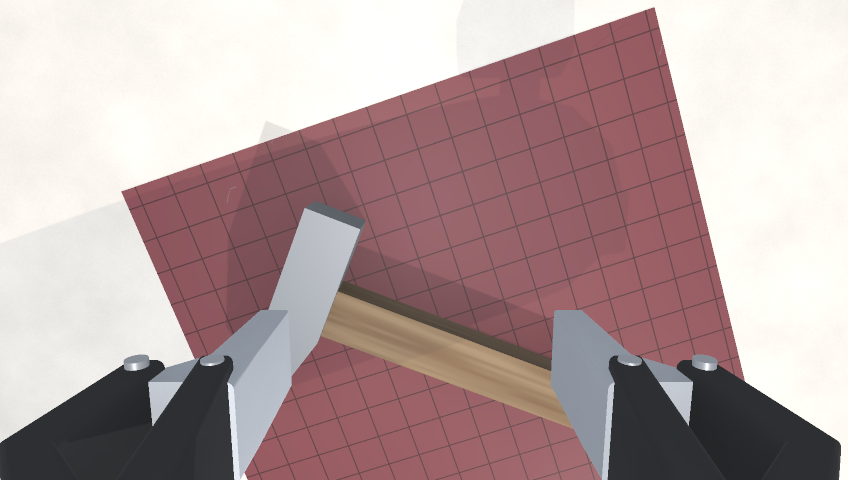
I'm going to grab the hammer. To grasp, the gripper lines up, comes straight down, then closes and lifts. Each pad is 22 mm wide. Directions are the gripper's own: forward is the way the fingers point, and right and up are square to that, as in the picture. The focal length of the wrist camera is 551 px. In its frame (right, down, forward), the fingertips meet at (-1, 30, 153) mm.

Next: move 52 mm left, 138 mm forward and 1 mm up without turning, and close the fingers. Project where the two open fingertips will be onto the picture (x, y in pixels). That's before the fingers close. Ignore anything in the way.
(253, 246) and (392, 246)

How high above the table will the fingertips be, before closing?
8 mm

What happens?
It's held firmly, and lifts cleanly.

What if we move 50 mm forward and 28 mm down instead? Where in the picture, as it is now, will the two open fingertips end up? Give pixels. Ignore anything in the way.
(324, 367) and (518, 367)

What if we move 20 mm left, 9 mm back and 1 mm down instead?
(205, 364) and (482, 364)

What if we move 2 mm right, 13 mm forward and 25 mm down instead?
(310, 410) and (546, 410)

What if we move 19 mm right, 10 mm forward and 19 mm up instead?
(359, 273) and (610, 274)
